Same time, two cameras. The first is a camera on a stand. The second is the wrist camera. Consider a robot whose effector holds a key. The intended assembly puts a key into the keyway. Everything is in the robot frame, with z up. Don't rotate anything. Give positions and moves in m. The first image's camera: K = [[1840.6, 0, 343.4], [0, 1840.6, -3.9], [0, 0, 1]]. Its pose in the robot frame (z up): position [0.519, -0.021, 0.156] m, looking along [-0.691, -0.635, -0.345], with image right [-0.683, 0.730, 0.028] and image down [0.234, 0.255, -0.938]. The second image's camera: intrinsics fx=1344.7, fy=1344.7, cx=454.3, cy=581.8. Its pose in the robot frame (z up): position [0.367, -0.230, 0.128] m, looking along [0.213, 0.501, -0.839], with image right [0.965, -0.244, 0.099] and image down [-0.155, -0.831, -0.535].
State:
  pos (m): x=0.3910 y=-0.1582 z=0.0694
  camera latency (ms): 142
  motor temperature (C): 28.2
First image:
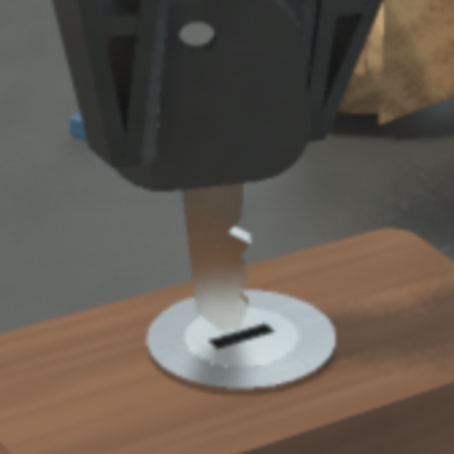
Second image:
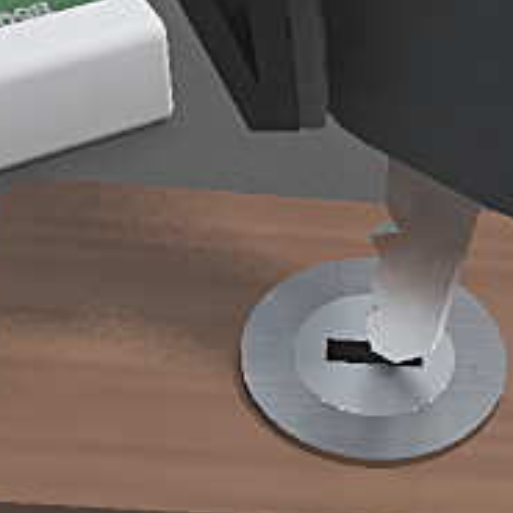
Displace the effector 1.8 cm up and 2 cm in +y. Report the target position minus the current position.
x=0.0000 y=0.0200 z=0.0180
